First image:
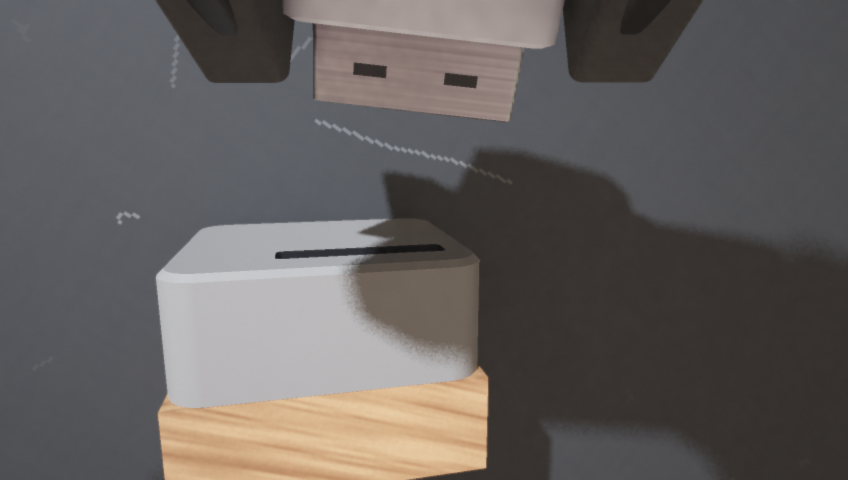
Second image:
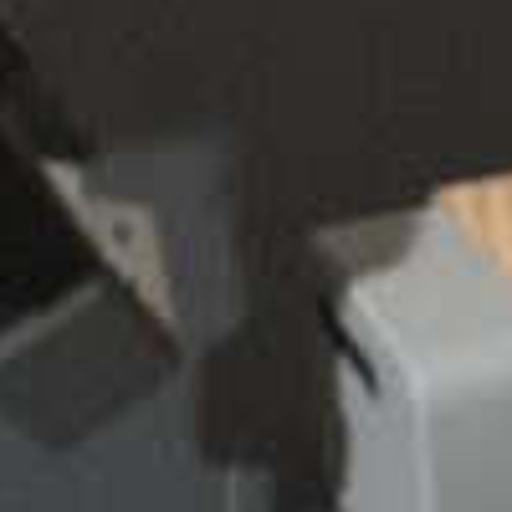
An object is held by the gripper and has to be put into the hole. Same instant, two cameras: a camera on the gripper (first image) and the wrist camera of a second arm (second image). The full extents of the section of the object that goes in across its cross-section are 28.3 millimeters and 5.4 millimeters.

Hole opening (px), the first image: (361, 251)
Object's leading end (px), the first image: (412, 106)
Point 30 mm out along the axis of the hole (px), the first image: (357, 69)
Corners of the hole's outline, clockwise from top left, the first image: (275, 251), (438, 243), (447, 250), (274, 259)
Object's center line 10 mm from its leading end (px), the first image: (419, 35)
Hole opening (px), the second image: (345, 341)
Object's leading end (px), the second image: (158, 282)
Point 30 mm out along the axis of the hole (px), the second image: (134, 386)
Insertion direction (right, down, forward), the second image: [0.95, -0.21, 0.22]
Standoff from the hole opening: 23.8 mm
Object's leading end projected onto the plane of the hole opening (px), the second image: (324, 248)
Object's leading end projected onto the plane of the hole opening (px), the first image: (413, 264)
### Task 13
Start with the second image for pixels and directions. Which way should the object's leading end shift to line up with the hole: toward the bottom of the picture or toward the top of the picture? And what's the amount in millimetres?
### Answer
13.2 mm down
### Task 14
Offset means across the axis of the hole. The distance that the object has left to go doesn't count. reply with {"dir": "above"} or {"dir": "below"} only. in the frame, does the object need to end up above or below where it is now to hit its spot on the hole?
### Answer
{"dir": "below"}
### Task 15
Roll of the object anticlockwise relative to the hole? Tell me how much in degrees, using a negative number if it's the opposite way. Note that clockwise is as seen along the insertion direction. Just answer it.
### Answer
-14
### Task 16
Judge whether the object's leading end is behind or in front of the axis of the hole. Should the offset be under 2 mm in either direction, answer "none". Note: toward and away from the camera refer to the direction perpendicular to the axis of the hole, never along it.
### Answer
none
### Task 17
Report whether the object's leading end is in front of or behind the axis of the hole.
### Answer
Behind
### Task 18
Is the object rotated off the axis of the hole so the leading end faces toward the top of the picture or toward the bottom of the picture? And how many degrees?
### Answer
20° down
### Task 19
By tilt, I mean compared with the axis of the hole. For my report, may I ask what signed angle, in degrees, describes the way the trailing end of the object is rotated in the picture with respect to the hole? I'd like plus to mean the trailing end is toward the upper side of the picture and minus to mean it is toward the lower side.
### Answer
+20°
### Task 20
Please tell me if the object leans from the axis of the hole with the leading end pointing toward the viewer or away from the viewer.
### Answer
Away
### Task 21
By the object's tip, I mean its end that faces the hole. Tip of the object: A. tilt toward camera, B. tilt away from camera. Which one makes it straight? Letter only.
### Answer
A
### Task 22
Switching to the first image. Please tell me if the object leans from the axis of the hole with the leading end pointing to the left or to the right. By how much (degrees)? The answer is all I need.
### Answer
4° left
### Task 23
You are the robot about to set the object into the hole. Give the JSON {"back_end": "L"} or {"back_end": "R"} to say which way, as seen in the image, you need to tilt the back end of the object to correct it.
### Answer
{"back_end": "L"}
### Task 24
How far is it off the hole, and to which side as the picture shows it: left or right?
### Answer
8.4 mm to the right
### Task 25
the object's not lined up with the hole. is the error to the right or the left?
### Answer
to the right
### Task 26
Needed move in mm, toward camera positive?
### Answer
-10.2 mm
